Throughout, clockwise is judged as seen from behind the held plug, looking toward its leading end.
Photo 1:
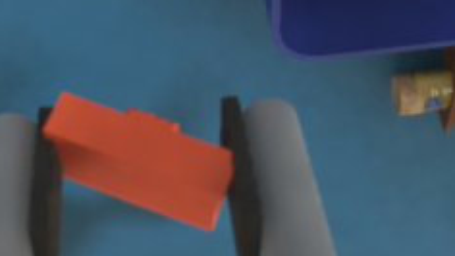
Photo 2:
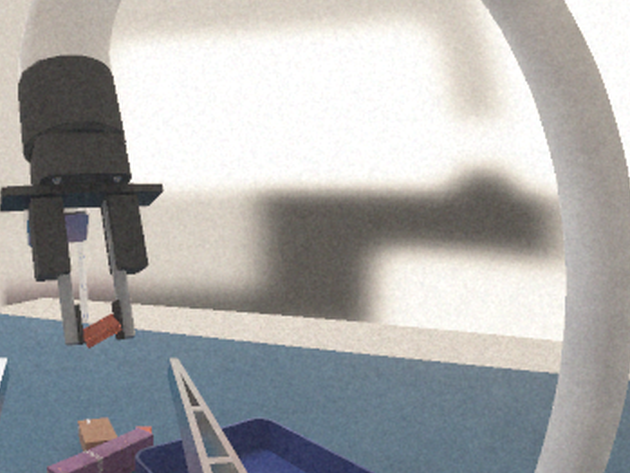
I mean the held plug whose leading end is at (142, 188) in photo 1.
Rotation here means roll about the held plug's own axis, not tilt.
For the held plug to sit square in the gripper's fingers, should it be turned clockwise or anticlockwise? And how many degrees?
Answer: anticlockwise, 24.9°
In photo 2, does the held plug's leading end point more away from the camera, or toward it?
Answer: toward
